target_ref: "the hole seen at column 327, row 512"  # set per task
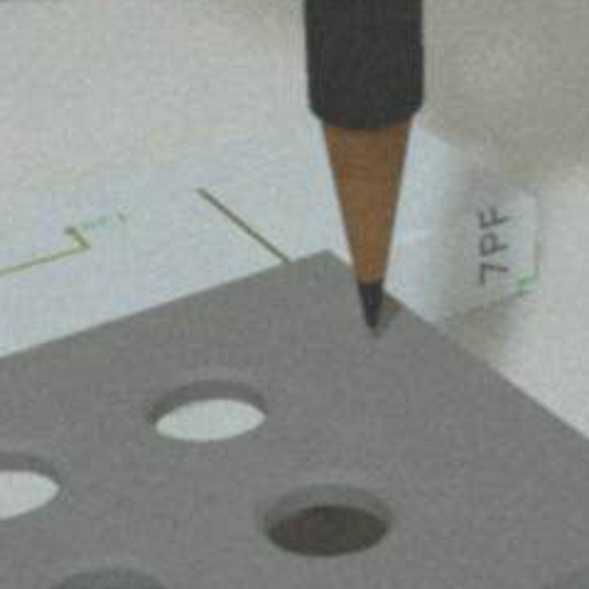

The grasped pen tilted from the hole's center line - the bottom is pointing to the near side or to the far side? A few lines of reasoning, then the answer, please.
Bottom at (371, 325)
20 mm back along its center line: (365, 98)
If it were straight, that would be at (362, 85)
The difference has a component of 11.7 px to the near side
At about 5.57 px/mm, that's 11.7 / 5.57 = 2.1 mm
Its upper end leans asin(2.1 / 20) = 6° that way, so its bottom points to the far side
Final answer: far side

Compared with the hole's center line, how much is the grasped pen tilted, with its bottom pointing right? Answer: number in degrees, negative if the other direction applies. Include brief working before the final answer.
Bottom at (371, 325)
20 mm back along its center line: (365, 98)
If it were straight, that would be at (362, 85)
The difference has a component of 1.9 px right
At about 13.87 px/mm, that's 1.9 / 13.87 = 0.1 mm
Its upper end leans asin(0.1 / 20) = 0° that way
Final answer: 0

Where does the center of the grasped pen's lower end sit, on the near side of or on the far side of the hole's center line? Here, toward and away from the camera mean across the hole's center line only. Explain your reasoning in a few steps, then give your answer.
Bottom at (371, 325), hole at (327, 512)
Gap along the axis ≈ 1.9 mm
Pushed straight in, it lands at (372, 346)
Its miss has a component of 162.7 px to the far side
Scale that way ≈ 7.29 px/mm
Offset = 162.7 / 7.29 = 22.3 mm
Final answer: far side

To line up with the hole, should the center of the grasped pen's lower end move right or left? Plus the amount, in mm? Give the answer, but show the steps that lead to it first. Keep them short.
Bottom at (371, 325), hole at (327, 512)
Gap along the axis ≈ 1.9 mm
Pushed straight in, it lands at (372, 346)
Its miss has a component of 52.5 px right
Scale that way ≈ 13.4 px/mm
Offset = 52.5 / 13.4 = 3.9 mm
Final answer: 3.9 mm left

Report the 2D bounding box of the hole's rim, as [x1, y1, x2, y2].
[263, 475, 391, 550]

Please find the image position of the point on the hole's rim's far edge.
(326, 475)

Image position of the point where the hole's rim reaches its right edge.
(391, 509)

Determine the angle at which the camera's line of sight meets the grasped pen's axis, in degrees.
54

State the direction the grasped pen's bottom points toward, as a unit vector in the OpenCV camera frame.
[0.06, 0.74, 0.67]

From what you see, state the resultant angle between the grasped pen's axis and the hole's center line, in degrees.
6

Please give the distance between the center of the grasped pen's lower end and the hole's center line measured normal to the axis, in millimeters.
22.6
